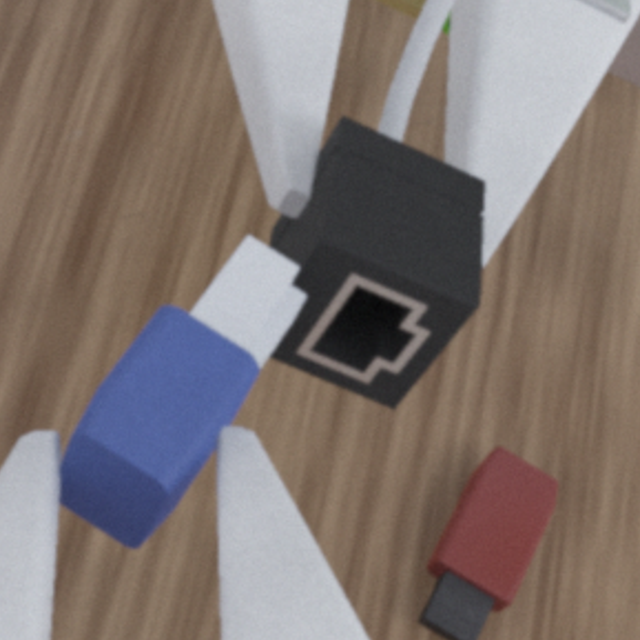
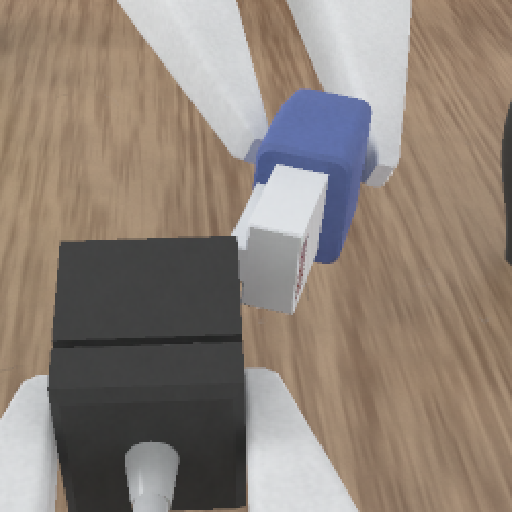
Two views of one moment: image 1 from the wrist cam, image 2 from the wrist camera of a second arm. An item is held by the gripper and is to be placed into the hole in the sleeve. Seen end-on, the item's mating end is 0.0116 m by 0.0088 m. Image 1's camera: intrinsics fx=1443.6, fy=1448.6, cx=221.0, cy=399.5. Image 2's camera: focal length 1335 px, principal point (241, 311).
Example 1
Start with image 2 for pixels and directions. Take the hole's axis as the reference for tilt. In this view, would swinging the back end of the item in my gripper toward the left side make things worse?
No

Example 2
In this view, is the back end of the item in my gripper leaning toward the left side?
No

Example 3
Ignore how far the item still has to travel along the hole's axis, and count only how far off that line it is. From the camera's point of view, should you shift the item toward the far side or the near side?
The far side

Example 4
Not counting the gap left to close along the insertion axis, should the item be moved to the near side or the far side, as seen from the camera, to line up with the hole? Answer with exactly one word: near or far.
far

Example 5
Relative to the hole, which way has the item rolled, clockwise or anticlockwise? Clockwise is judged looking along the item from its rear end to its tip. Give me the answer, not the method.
anticlockwise

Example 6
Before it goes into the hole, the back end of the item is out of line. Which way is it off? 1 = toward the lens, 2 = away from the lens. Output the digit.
2

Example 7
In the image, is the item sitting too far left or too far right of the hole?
Right
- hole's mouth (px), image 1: (360, 330)
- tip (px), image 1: (259, 280)
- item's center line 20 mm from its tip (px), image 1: (173, 400)
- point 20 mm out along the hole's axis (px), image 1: (344, 459)
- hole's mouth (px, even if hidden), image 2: (153, 300)
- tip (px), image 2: (270, 271)
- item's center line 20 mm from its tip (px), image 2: (306, 188)
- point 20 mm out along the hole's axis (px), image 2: (155, 192)
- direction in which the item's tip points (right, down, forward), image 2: [-0.25, 0.56, -0.79]
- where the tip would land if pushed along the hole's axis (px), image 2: (271, 281)
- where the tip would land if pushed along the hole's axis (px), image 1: (261, 270)

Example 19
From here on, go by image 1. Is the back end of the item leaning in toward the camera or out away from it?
away

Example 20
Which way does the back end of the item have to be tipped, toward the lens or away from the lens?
Toward the lens
